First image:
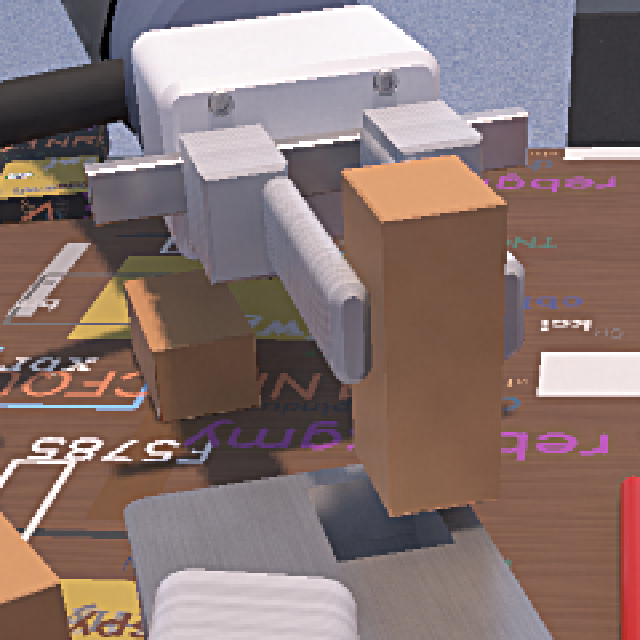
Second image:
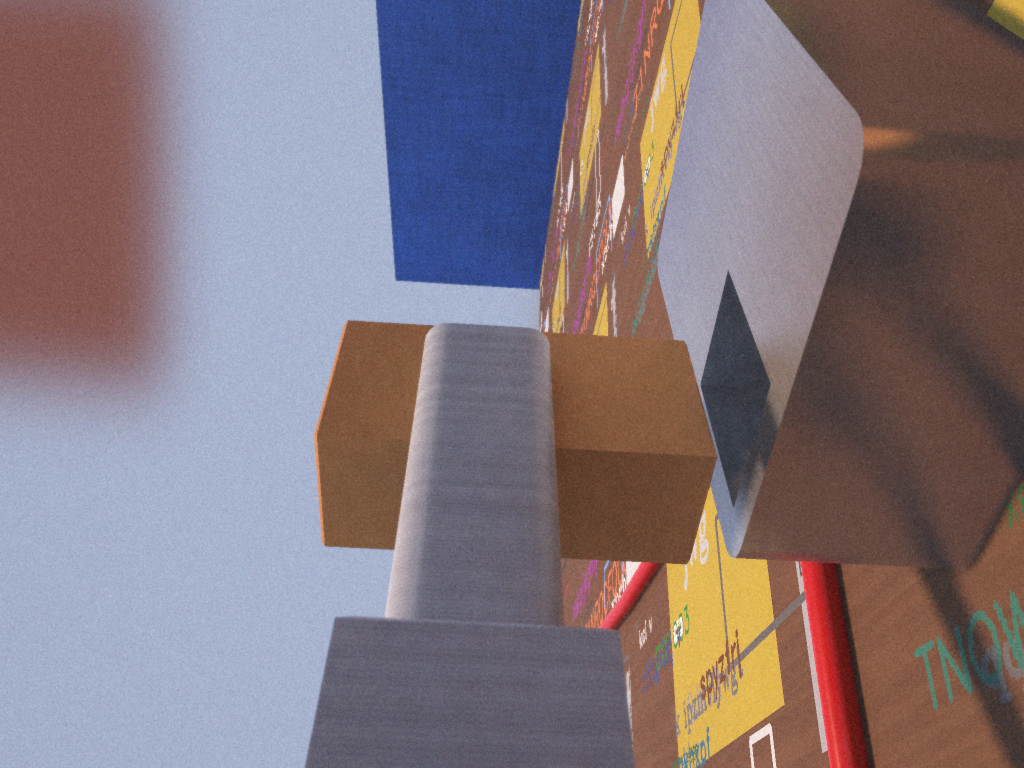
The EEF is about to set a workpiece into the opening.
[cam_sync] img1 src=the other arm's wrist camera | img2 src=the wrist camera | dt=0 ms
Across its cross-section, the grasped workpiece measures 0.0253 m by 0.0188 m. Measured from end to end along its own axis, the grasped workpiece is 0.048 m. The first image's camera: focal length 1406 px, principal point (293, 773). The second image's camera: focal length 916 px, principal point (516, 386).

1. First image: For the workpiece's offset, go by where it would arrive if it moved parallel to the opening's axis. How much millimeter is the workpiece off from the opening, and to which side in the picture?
8.2 mm to the right

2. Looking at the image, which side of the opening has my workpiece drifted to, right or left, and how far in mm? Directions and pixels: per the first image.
Right, 8.2 mm

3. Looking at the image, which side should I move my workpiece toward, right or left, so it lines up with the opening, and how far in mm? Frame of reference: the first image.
Left, 8.2 mm

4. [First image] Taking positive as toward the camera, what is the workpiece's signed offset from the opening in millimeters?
-5.1 mm

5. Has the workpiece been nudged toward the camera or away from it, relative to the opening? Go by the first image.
Away from it
